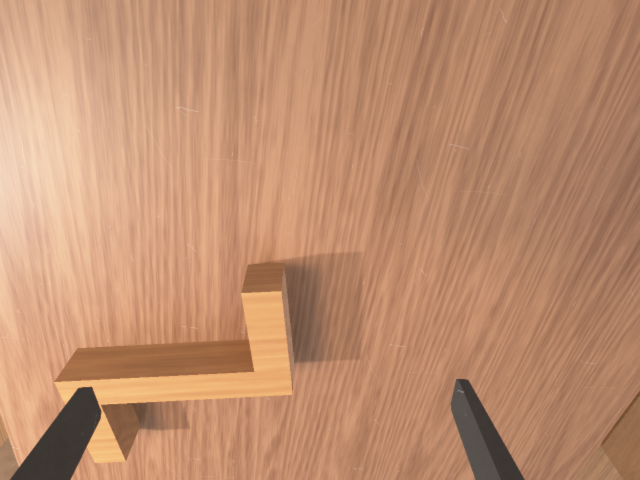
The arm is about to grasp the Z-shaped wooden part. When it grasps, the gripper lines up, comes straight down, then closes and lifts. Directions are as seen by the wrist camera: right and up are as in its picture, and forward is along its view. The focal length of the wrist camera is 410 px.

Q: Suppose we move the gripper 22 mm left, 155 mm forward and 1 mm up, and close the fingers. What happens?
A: It's held firmly, and lifts cleanly.
